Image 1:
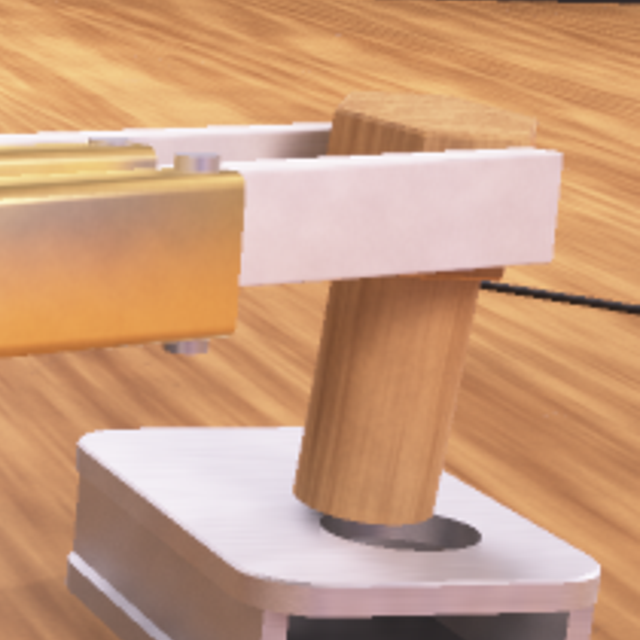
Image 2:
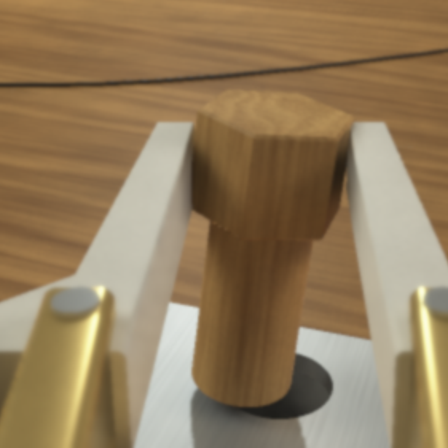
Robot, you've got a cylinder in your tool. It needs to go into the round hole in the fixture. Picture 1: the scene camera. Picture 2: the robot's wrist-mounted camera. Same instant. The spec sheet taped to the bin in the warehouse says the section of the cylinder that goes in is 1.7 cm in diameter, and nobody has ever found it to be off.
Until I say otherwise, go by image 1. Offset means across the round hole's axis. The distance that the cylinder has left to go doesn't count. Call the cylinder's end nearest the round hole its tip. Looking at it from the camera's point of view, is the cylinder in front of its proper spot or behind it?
behind
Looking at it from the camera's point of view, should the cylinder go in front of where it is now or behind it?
front
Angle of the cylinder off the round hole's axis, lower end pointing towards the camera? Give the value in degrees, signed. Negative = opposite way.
-4
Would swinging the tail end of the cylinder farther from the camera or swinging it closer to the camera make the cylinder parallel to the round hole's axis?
Farther
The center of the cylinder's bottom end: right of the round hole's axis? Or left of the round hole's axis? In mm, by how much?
Left, 4.8 mm
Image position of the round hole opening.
(400, 529)
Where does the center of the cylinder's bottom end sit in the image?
(362, 500)
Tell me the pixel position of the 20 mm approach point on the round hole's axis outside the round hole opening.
(420, 365)
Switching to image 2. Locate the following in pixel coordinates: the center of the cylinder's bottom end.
(241, 374)
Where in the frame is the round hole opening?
(277, 382)
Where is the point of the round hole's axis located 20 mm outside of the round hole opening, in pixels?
(282, 278)
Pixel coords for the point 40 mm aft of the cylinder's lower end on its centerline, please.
(272, 155)
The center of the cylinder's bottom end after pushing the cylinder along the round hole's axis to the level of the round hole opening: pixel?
(241, 385)
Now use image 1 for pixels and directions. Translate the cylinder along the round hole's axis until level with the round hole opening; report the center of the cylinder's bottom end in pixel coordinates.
(360, 516)
